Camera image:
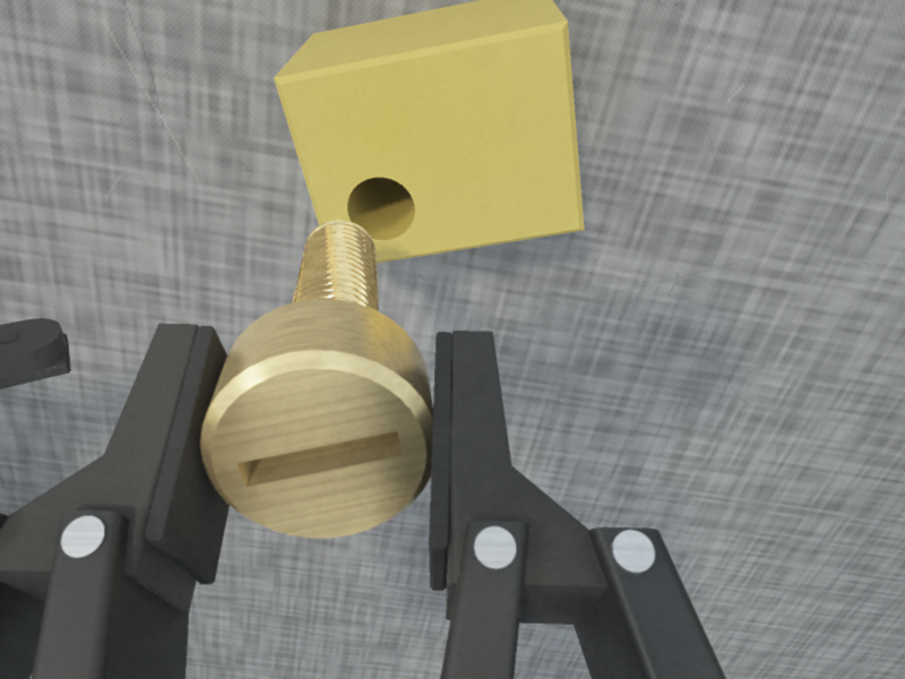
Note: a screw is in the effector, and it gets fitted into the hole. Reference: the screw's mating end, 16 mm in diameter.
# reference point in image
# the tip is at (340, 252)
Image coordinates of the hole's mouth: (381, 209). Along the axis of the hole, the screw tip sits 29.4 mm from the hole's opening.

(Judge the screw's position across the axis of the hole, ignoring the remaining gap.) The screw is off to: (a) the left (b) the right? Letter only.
a
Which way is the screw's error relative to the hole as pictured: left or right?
Left
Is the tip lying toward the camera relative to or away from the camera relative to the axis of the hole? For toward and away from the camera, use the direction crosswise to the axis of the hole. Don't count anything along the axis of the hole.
toward
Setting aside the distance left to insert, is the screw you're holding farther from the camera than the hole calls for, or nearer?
Nearer
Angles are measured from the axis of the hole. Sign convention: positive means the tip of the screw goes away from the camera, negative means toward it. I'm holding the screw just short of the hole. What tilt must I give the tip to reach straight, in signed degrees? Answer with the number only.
-7
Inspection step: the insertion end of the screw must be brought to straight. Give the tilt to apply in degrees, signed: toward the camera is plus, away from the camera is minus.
7°
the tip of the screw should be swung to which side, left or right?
right
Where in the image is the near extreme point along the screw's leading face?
(348, 222)
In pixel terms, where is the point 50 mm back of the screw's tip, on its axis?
(329, 372)
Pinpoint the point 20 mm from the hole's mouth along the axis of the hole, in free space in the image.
(373, 244)
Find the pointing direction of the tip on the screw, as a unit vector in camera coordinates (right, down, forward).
[-0.09, -0.47, 0.88]
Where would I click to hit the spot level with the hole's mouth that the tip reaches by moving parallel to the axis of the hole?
(357, 199)
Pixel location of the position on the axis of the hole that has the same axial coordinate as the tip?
(368, 263)
